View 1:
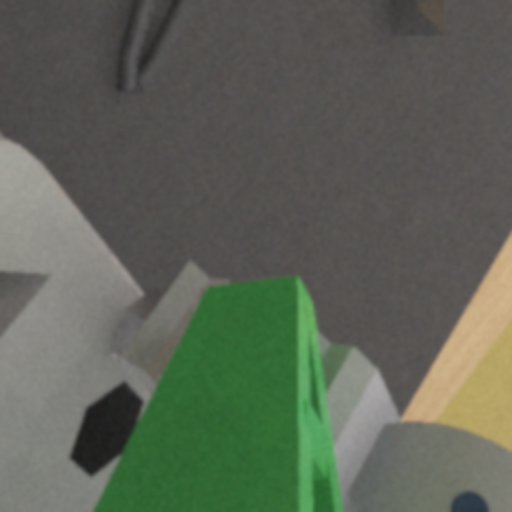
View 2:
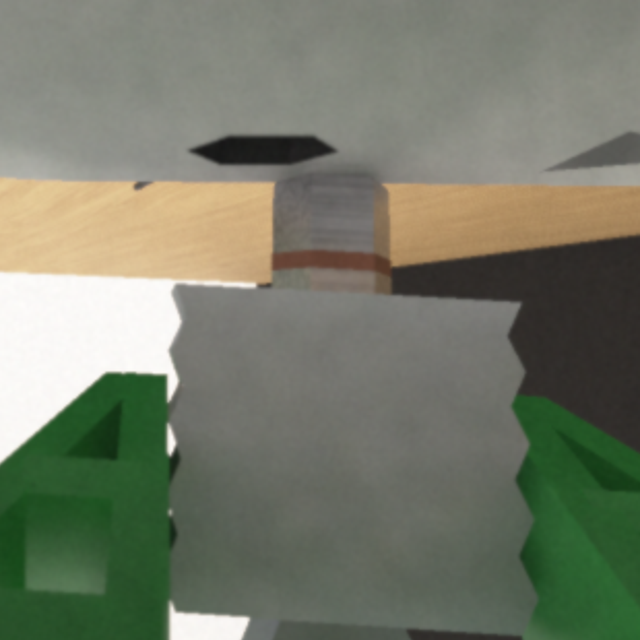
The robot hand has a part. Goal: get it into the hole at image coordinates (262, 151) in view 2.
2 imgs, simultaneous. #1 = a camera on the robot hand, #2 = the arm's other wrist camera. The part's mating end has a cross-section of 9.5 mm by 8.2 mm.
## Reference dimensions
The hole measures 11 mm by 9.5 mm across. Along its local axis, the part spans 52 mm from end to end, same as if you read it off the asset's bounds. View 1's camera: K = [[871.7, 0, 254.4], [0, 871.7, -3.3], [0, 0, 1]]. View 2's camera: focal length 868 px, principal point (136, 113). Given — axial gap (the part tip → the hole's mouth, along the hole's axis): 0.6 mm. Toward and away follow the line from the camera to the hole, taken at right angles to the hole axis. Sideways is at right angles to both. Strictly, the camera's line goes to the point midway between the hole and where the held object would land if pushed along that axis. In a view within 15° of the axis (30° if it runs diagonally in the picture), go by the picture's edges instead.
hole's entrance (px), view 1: (108, 428)
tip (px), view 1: (139, 327)
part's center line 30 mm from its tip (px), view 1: (367, 469)
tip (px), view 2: (331, 184)
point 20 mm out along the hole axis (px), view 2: (271, 448)
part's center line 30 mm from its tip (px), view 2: (331, 589)
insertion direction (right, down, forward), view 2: [0.01, -0.96, 0.27]
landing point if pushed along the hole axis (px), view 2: (330, 177)
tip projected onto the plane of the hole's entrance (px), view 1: (136, 325)

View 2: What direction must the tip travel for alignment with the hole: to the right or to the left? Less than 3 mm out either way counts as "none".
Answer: left

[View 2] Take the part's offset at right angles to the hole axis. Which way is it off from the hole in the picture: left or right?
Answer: Right

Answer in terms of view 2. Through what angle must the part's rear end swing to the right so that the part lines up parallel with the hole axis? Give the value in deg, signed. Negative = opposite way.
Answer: 3

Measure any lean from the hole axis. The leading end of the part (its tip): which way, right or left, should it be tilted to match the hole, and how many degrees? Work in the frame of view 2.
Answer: Left, 3°

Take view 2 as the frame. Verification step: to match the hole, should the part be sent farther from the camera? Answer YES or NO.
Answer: NO

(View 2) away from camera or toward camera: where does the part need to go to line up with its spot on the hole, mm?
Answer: toward camera, 11 mm

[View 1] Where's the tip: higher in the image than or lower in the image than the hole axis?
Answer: higher

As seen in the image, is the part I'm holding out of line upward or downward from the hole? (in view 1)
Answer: upward
